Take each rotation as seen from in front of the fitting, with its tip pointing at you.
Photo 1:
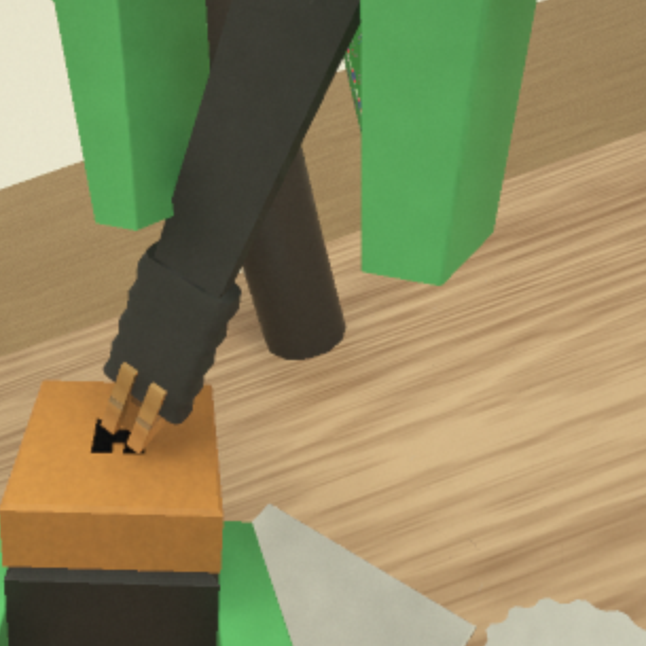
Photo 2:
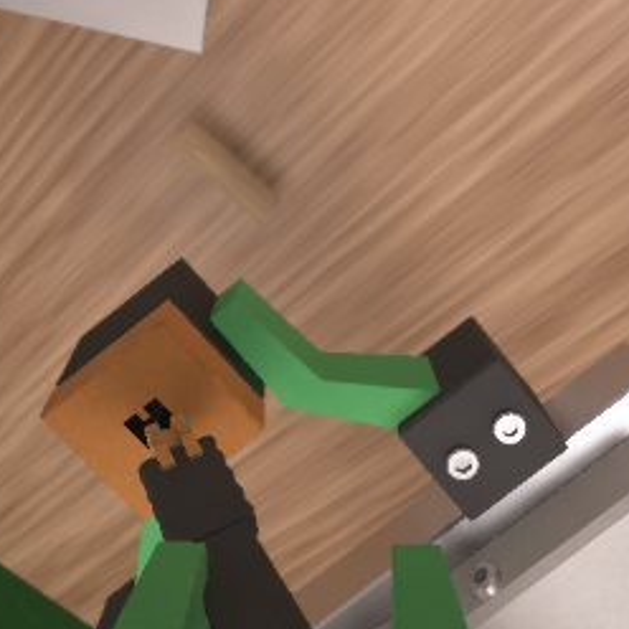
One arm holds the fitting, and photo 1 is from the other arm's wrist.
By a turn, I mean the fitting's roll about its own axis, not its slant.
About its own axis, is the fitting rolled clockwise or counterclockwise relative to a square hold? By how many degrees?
8.5° clockwise
